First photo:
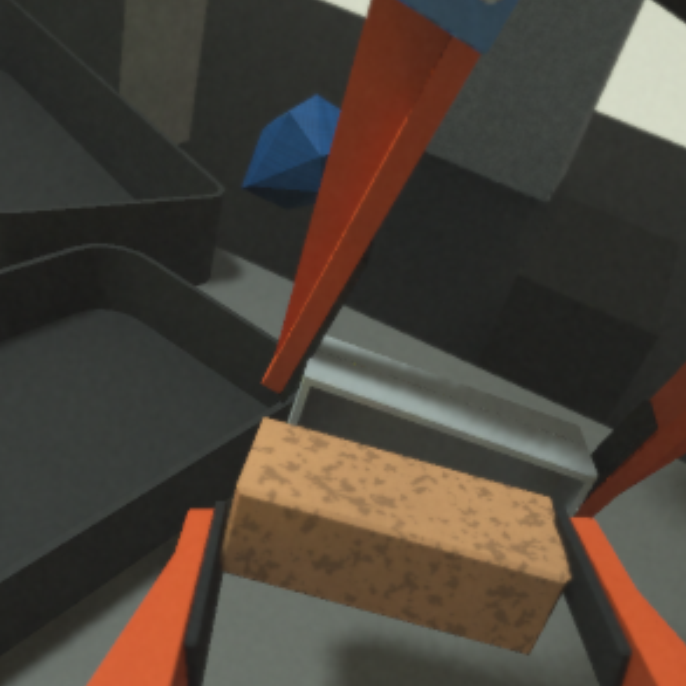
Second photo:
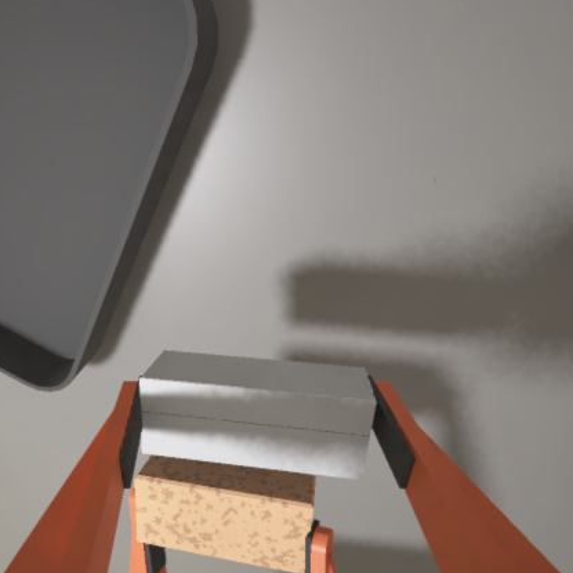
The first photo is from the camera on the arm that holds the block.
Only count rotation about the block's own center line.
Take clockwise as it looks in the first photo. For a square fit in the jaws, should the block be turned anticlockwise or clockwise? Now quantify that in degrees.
anticlockwise, 13 degrees

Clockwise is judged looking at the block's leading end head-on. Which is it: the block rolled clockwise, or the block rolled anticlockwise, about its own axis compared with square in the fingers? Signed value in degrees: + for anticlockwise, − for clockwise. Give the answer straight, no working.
13

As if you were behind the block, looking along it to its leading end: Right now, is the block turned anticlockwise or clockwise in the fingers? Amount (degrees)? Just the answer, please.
clockwise, 13 degrees
